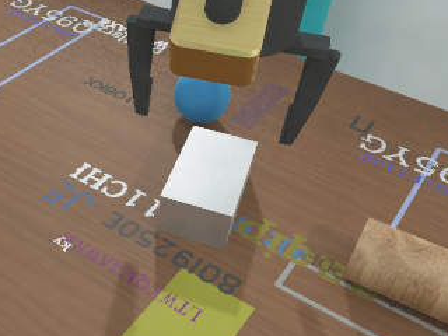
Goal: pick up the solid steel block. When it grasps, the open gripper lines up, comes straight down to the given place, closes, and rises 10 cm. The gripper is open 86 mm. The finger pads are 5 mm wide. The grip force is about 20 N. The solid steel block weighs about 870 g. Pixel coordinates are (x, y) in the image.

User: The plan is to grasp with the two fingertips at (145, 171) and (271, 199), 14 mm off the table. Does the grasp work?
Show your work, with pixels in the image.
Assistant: Way in: clear.
The fingers overlap it by 16 mm from their tips.
Width at the pads: 46 mm
Once gripped, the pads press on it about 5° from head-on.
Weight: about 870 g
Center of mass: (208, 184), 0 mm horizontally from the middle of where it's gripped
The pads can hold that.
Answer: Yes
